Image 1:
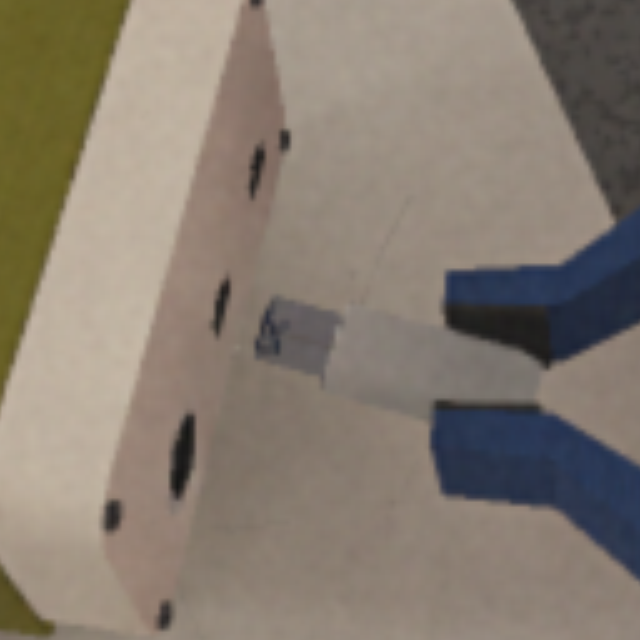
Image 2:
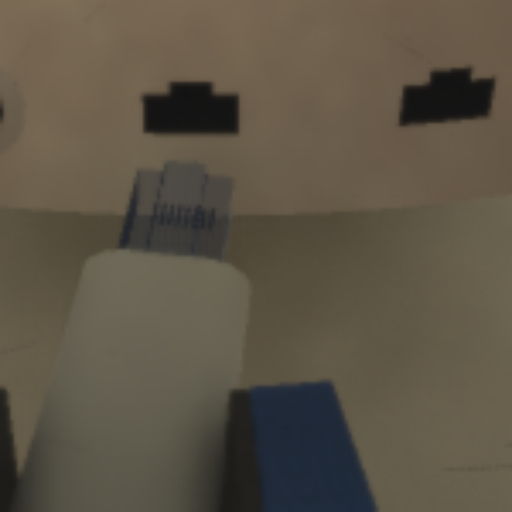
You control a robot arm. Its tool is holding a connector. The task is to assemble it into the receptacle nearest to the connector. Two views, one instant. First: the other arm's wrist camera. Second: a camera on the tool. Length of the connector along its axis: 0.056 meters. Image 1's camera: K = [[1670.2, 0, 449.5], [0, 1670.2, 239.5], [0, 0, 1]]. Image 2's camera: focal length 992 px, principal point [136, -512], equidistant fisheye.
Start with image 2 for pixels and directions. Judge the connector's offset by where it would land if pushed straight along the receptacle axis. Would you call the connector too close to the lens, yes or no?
No
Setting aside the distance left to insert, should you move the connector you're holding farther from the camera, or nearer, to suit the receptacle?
Nearer
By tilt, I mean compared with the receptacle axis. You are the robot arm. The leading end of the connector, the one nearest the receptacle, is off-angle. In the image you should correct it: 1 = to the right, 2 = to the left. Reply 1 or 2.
2
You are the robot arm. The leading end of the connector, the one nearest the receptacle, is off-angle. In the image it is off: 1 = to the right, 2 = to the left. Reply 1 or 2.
1
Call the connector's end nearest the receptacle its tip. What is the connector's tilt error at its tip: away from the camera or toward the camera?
The tip is off by 6° toward the camera.
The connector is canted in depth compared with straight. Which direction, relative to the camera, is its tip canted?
Toward the camera
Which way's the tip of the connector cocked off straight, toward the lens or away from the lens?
Toward
